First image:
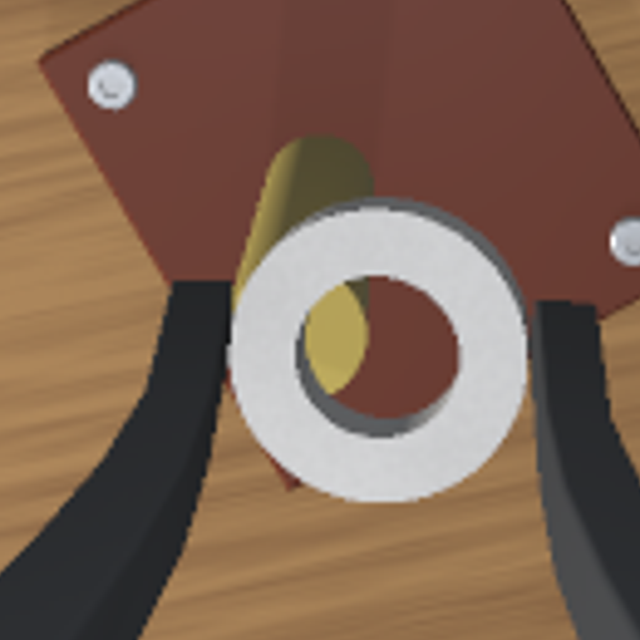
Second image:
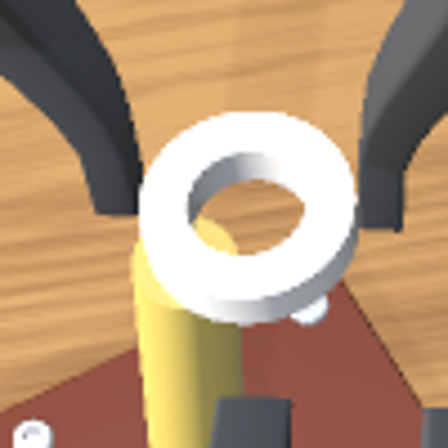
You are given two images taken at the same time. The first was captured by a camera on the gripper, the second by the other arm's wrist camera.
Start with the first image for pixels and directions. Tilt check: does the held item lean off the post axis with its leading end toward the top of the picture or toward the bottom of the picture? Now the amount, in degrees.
0°
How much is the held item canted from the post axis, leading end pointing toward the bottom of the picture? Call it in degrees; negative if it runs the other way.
0
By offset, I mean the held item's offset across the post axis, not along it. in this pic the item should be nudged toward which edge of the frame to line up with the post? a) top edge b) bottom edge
b
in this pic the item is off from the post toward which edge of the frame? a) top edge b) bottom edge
a
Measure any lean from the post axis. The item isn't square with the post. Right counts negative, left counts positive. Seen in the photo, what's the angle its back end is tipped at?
6°
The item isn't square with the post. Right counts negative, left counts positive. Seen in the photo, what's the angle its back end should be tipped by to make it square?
-6°
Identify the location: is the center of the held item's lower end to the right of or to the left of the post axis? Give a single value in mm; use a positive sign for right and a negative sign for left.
6.5
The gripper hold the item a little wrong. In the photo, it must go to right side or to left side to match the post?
Left side
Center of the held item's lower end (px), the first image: (385, 340)
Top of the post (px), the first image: (295, 334)
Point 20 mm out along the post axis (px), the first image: (282, 409)
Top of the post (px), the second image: (185, 262)
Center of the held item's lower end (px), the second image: (252, 230)
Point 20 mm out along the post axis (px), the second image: (177, 152)
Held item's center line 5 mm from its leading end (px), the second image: (246, 203)
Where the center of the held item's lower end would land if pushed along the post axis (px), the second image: (253, 255)
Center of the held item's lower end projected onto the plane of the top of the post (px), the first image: (385, 324)
